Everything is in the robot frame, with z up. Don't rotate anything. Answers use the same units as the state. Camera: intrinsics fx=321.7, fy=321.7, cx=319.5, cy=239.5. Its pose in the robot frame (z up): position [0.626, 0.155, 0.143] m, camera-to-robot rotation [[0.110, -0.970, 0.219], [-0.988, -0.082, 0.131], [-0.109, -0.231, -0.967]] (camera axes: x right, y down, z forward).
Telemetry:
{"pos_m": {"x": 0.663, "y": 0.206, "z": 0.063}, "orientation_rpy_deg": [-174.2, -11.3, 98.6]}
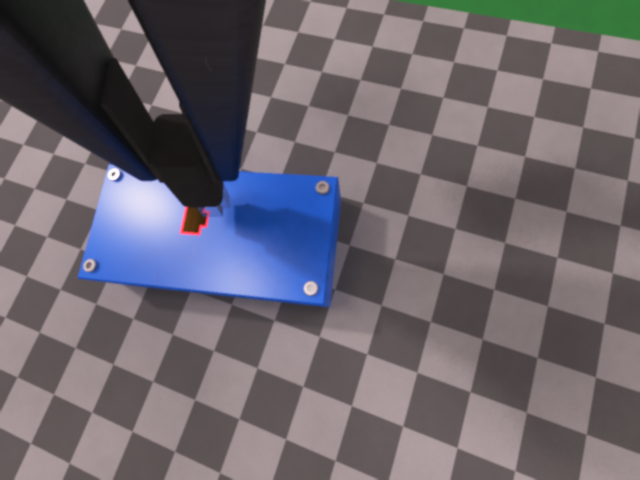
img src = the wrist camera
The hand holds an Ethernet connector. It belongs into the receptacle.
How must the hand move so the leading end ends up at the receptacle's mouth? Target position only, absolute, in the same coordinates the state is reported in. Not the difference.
{"x": 0.659, "y": 0.218, "z": 0.054}

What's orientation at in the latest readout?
[-174.2, -11.3, 98.6]
